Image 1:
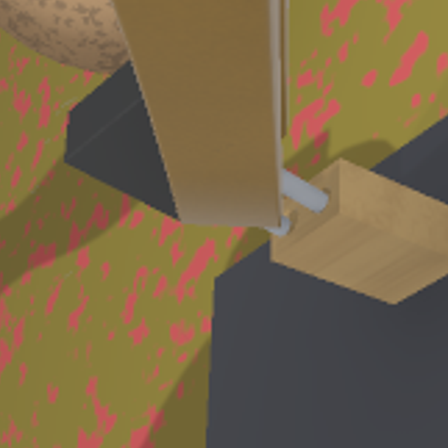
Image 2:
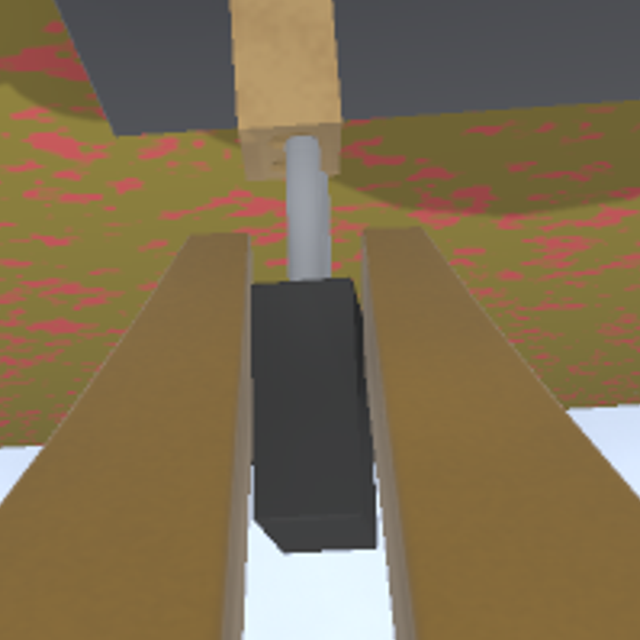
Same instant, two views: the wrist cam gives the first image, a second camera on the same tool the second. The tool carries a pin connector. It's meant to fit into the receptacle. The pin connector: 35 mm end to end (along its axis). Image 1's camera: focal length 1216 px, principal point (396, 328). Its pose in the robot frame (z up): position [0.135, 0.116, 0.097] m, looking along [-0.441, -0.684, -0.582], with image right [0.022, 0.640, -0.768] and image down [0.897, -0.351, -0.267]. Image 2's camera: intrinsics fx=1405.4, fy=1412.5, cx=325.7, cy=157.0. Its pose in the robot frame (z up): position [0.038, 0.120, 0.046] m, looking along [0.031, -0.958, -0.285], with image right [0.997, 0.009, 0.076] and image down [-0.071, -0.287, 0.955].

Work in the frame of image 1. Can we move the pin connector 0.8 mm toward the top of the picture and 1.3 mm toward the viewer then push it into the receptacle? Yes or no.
No. That move goes the wrong way. Swing the pin connector's tail end 7° toward the bottom of the picture and 5° away from the viewer, pivoting on its tip. Turn it 6° clockwise, as seen from its tail end. Move the pin connector 0.8 mm toward the top of the picture and 1.3 mm away from the viewer. Then push it straight in.
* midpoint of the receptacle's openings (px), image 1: (304, 210)
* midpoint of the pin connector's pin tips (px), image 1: (301, 215)
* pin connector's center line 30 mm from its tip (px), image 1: (137, 123)
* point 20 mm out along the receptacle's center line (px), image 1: (189, 164)
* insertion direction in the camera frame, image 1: [0.77, 0.27, 0.58]
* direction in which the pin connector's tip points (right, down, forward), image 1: [0.68, 0.35, 0.65]
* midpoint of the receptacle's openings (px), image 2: (291, 153)
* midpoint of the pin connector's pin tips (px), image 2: (307, 159)
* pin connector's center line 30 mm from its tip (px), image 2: (317, 473)
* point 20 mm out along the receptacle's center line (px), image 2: (306, 359)
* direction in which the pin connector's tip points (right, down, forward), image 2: [-0.04, -0.91, 0.41]
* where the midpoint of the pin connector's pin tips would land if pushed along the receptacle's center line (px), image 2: (306, 150)
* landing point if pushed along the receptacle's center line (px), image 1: (306, 217)
